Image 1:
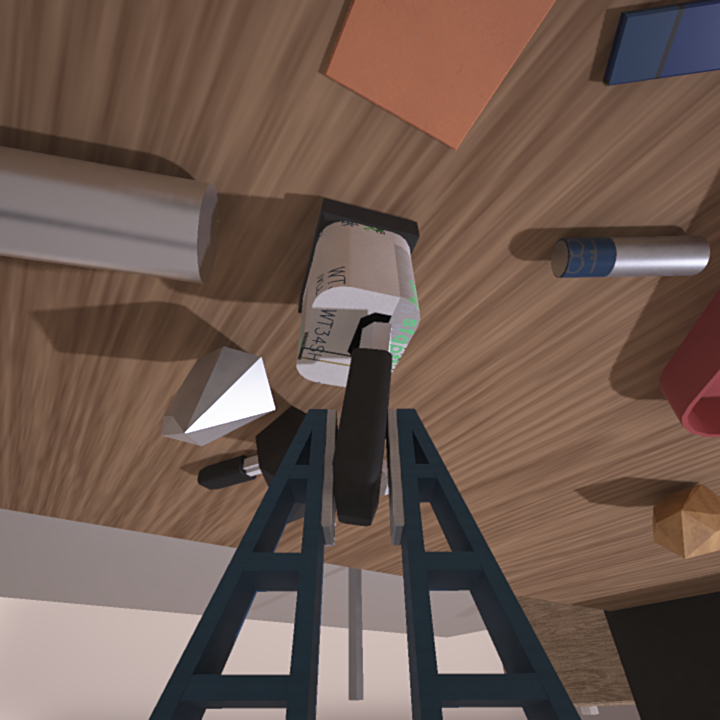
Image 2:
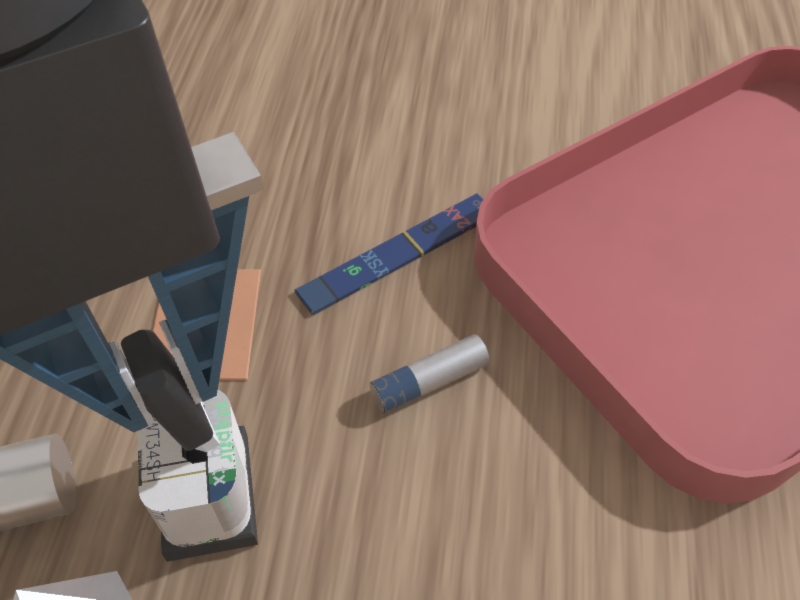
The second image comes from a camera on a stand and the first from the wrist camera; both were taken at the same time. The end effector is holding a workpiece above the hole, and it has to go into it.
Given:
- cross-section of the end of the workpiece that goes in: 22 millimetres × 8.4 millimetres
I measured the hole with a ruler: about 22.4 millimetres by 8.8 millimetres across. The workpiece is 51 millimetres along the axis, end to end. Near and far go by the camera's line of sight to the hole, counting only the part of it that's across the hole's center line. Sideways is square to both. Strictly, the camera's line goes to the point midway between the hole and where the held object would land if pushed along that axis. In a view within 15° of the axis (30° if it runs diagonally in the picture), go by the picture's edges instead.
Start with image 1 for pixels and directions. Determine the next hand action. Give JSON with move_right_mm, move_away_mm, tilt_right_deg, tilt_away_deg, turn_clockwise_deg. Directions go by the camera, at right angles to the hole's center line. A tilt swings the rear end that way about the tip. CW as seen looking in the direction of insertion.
{"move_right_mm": -2.7, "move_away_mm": 0.2, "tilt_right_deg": 9, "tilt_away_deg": -2, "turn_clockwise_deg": 17}
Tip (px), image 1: (376, 346)
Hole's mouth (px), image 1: (367, 337)
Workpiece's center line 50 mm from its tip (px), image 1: (354, 507)
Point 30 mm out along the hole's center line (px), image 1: (370, 419)
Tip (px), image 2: (198, 425)
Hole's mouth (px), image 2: (193, 434)
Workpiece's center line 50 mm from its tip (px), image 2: (143, 362)
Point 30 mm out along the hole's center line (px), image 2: (174, 391)
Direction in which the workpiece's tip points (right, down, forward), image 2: [0.12, 0.50, 0.86]
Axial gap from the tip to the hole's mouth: 4 mm
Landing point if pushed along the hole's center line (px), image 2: (200, 430)
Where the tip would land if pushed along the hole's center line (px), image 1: (375, 336)

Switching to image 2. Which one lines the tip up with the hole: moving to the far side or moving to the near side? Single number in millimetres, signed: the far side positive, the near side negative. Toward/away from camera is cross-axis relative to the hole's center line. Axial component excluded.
0
